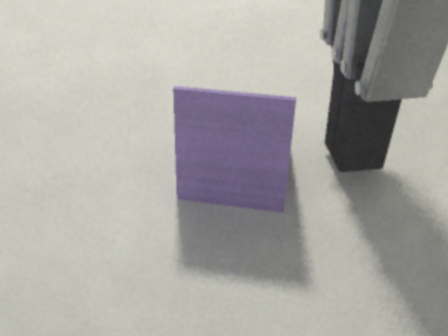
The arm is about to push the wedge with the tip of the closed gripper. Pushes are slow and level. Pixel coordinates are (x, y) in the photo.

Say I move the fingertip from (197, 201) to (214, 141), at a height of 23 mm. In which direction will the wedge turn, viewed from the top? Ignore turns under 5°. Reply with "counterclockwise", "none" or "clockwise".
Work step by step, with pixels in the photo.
In the photo, it goes mostly up.
The center of mass is at (235, 147). Projected to the push's height, it's at (236, 134).
The push's line passes left of the center of mass.
Pushing up, left of the center of mass, turns it clockwise.
Answer: clockwise
